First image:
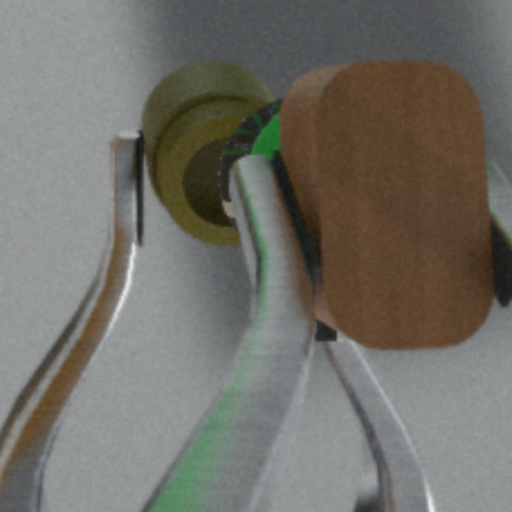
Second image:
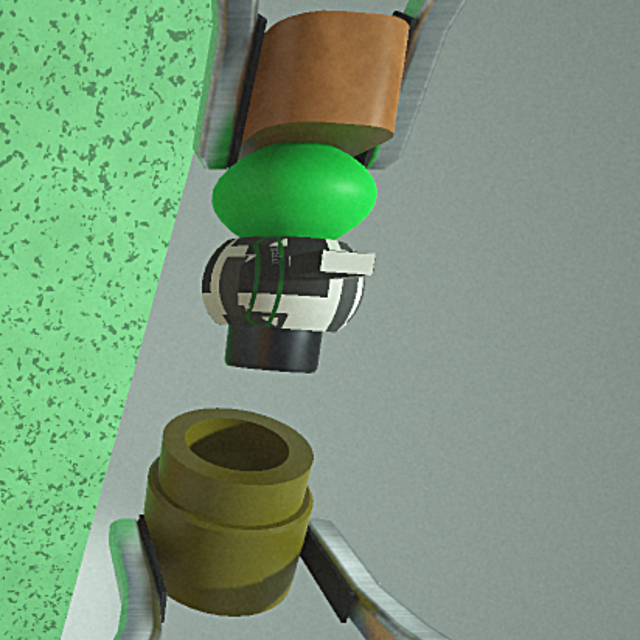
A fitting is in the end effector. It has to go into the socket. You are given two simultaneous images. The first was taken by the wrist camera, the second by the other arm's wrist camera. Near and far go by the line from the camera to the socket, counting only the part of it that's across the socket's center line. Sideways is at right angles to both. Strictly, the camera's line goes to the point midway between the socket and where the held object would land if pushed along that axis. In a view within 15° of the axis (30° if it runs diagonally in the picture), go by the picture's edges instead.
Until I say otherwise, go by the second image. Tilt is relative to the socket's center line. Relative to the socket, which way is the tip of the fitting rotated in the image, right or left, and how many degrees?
Right, 4 degrees
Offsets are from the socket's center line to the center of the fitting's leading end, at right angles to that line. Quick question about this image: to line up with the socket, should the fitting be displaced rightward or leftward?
It should be displaced leftward.
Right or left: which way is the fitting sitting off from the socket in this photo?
right
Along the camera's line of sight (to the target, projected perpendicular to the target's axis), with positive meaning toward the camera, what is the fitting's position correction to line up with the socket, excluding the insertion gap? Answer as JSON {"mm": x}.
{"mm": 7.0}
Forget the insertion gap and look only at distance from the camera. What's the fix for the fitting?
Move it toward the camera.
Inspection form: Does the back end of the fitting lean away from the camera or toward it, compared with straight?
The back end leans 21° away from the camera.
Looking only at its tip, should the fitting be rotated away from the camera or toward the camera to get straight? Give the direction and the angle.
Away from the camera, 21°
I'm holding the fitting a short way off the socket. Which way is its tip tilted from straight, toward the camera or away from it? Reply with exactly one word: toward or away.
toward
